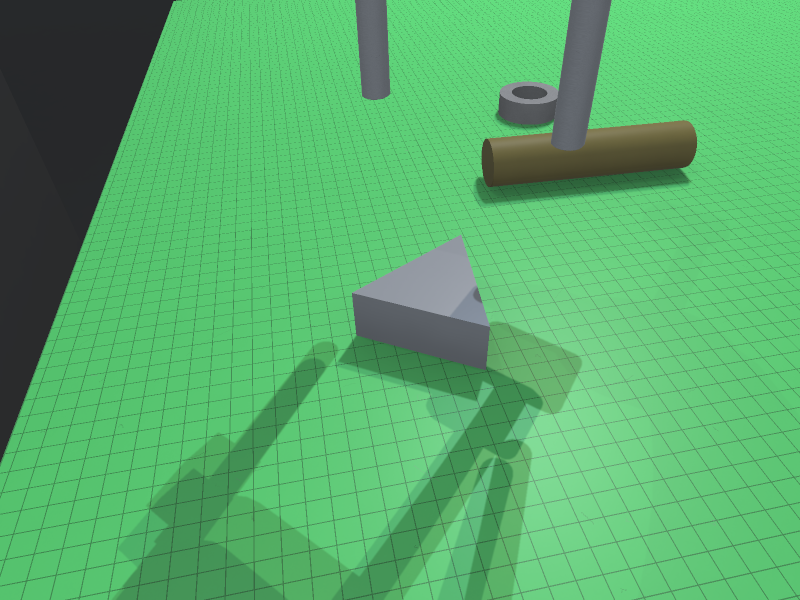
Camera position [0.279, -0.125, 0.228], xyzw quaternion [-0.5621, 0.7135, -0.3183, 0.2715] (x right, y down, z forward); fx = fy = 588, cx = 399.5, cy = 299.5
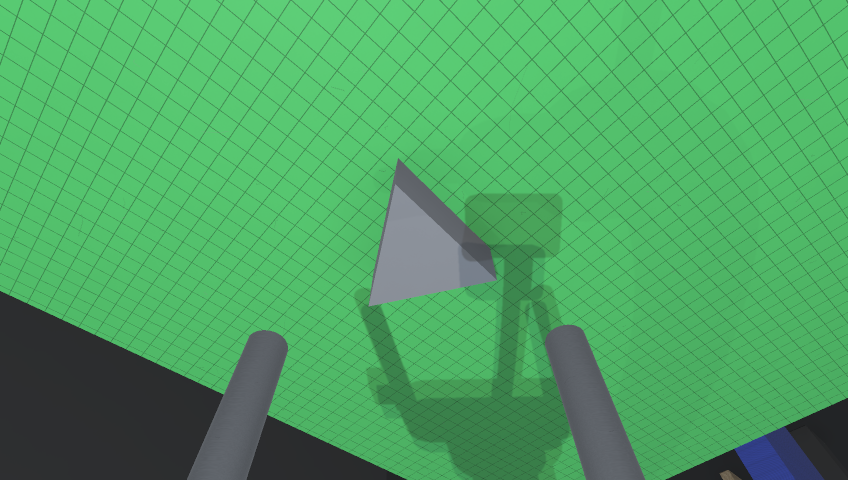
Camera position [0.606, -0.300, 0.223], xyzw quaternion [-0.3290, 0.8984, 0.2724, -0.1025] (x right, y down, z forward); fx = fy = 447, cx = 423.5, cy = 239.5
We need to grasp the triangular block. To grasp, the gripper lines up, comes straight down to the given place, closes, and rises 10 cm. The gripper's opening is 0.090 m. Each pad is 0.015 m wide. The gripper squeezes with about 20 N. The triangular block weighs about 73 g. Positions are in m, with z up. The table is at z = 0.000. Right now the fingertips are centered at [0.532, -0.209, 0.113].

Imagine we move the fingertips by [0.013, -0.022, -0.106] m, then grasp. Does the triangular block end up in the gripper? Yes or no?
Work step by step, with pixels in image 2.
Open fingertips: [339, 156] and [514, 152]
Their height above the table: 0.007 m
Way in: clear.
The fingers overlap it by 0.024 m from their tips.
They only catch its edge, so the first finger pushes it aside.
Answer: No

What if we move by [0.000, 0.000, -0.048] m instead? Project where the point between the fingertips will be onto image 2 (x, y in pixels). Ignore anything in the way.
[416, 259]

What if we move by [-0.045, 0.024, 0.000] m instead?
[463, 422]

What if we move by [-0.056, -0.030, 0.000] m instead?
[586, 366]

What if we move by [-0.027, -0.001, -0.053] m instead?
[463, 282]
